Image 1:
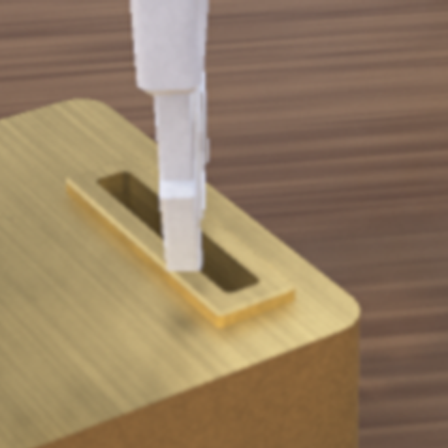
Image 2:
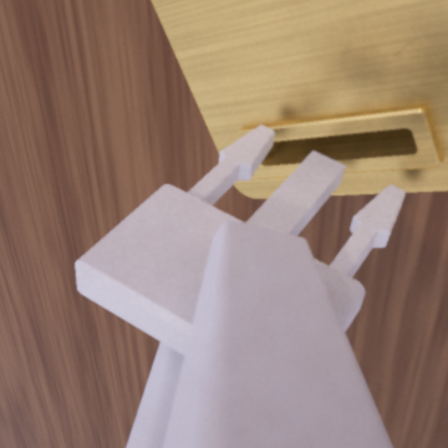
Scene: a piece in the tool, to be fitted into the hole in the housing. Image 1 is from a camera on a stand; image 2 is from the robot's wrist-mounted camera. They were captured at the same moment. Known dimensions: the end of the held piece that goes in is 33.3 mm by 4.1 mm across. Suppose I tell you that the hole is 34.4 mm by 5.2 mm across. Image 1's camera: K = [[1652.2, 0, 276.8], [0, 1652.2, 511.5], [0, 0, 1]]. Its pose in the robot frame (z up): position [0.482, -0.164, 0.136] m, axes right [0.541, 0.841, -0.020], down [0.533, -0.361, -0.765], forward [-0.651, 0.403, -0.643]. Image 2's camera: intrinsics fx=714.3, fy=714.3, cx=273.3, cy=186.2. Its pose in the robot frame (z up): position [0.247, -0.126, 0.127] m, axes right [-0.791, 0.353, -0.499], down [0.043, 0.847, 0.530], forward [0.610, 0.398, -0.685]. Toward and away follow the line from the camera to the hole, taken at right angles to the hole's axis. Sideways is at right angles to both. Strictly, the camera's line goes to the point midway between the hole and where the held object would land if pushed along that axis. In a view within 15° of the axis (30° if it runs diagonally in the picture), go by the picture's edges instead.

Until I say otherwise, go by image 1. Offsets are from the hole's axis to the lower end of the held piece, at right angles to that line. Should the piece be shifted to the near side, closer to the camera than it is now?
Yes
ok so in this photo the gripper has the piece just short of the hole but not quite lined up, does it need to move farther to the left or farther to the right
farther to the left
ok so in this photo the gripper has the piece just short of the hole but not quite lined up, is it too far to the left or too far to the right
too far to the right
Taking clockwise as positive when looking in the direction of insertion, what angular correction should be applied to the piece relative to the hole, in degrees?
-33°
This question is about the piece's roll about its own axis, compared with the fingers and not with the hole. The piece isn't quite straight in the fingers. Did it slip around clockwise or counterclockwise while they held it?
It slipped around counterclockwise, 18 degrees.
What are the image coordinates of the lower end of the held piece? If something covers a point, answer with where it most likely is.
(188, 208)
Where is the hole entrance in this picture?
(174, 228)
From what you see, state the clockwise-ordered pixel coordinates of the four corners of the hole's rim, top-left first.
(93, 180), (127, 169), (263, 282), (227, 295)
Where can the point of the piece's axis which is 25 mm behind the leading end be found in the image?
(176, 20)
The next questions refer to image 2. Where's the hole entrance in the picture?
(329, 148)
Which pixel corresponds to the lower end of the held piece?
(328, 165)
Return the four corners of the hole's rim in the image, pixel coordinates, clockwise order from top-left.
(252, 143), (410, 127), (419, 154), (261, 166)
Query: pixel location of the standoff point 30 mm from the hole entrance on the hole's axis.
(243, 244)
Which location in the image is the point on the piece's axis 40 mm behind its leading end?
(204, 306)
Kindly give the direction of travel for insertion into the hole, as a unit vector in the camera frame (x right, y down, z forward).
[0.50, -0.53, 0.69]
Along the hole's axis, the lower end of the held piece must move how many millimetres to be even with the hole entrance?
2.2 mm
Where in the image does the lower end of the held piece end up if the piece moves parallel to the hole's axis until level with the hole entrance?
(333, 159)
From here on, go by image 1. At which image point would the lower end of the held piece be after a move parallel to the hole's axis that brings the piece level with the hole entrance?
(189, 223)
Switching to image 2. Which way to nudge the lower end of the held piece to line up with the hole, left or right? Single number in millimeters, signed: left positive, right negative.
1.8
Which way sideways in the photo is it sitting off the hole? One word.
right
